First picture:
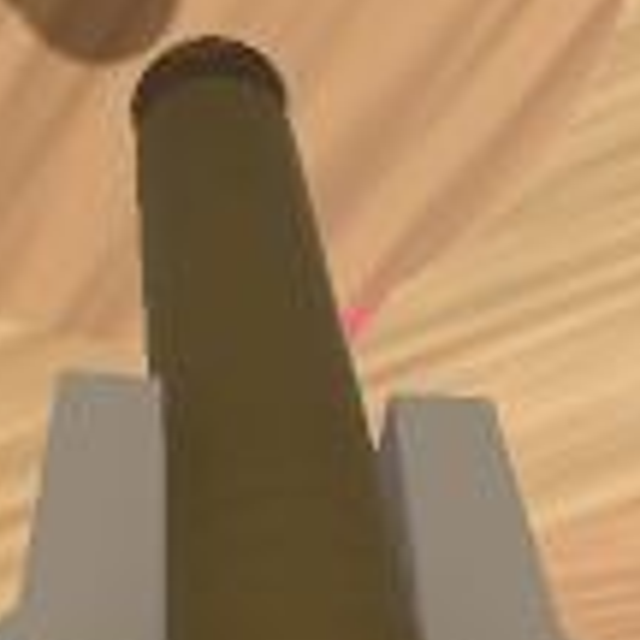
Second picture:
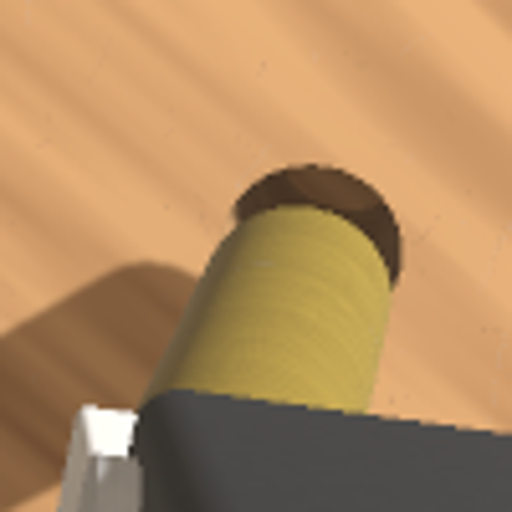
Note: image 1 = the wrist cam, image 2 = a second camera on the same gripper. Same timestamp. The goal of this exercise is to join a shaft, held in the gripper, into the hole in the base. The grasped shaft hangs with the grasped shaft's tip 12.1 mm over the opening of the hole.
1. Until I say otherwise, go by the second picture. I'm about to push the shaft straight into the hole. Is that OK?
Yes. It's lined up and straight, so guide it straight in.
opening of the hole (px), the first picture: (209, 112)
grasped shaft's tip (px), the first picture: (215, 153)
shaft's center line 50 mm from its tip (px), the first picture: (250, 377)
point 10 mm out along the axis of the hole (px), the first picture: (215, 145)
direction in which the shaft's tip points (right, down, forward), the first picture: [-0.03, -0.45, 0.90]
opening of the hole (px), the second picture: (309, 254)
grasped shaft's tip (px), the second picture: (295, 298)
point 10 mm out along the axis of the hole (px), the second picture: (297, 289)
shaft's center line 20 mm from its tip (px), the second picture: (265, 383)
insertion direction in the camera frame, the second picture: [0.26, -0.48, 0.84]
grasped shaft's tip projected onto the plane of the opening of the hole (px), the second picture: (310, 254)
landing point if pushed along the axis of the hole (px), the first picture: (209, 112)
